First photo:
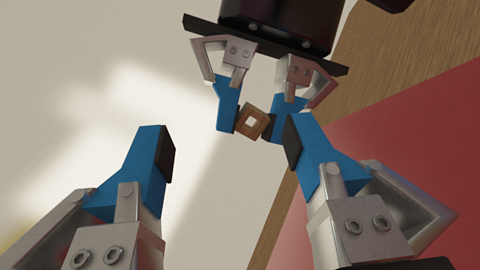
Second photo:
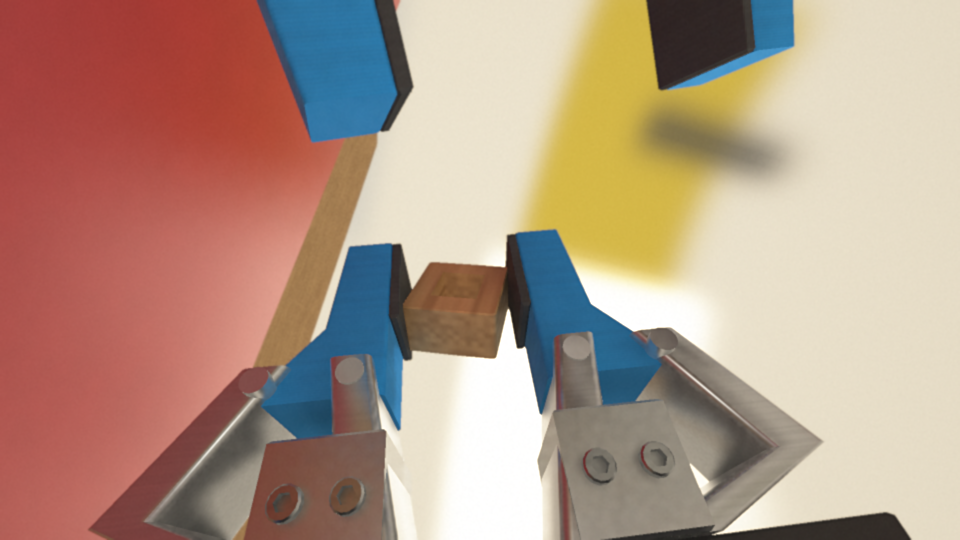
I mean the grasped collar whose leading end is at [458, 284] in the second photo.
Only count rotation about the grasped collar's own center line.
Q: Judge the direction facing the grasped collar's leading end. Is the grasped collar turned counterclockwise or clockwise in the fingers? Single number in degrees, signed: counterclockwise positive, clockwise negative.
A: -17
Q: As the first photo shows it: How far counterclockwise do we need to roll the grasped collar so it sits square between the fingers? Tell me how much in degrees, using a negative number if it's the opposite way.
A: 17
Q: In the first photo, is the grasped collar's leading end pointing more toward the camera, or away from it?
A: Toward
